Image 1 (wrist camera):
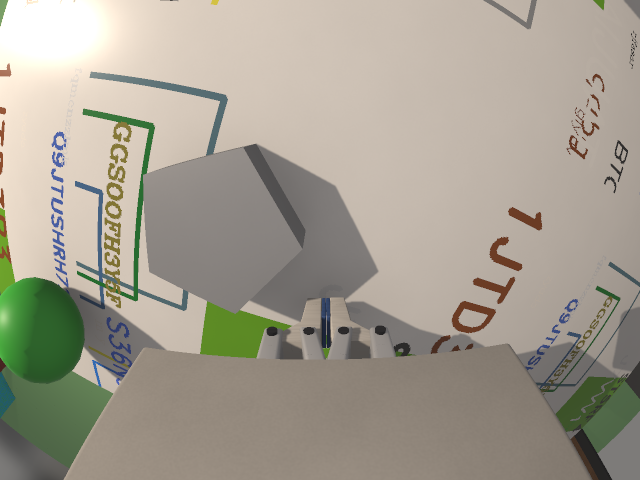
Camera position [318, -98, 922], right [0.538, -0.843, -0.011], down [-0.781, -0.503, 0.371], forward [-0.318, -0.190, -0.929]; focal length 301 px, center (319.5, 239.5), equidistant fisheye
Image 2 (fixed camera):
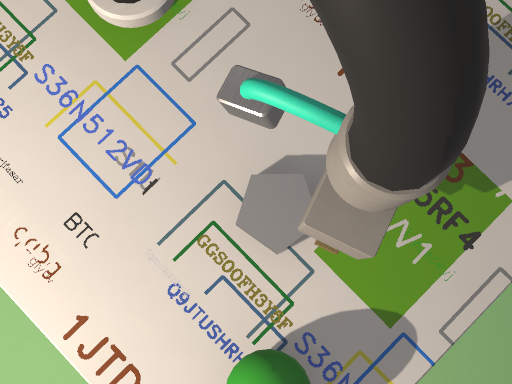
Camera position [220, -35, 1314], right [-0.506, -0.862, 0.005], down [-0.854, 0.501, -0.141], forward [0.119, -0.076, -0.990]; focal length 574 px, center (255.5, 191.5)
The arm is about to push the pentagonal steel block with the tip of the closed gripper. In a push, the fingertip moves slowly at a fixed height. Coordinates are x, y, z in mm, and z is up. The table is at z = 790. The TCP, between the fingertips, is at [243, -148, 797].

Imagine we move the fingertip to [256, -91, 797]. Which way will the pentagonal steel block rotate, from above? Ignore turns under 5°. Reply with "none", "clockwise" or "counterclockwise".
none

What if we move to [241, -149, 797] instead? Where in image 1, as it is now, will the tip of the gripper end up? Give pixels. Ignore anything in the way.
[325, 317]

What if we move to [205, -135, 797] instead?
[268, 349]
